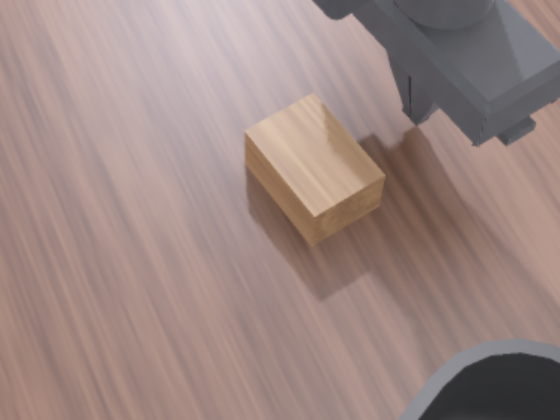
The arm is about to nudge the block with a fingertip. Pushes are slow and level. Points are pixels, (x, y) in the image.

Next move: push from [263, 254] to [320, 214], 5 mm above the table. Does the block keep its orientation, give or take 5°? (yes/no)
no
